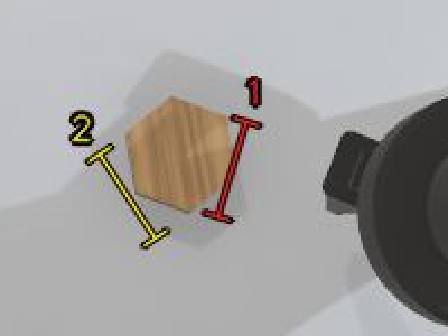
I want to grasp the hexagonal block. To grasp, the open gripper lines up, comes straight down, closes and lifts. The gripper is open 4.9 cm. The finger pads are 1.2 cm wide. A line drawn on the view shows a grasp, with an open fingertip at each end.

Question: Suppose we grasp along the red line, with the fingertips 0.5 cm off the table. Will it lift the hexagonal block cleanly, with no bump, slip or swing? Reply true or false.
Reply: false
